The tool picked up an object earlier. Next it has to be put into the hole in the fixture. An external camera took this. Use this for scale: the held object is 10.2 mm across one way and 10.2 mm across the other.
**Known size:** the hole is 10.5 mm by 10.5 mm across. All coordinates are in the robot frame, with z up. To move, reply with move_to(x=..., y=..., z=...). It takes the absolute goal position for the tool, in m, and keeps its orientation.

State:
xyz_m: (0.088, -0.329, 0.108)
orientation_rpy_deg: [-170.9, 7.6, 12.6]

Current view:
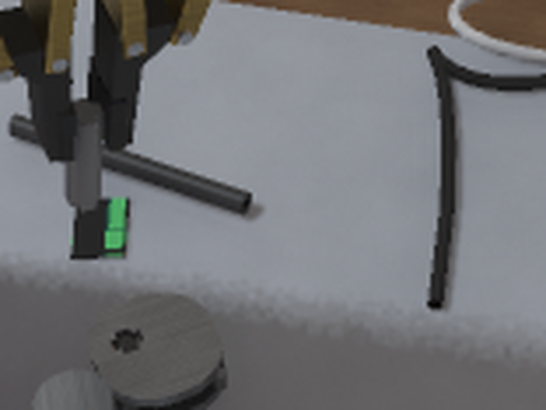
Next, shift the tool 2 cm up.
move_to(x=0.088, y=-0.329, z=0.128)
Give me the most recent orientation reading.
[-170.9, 7.6, 12.6]
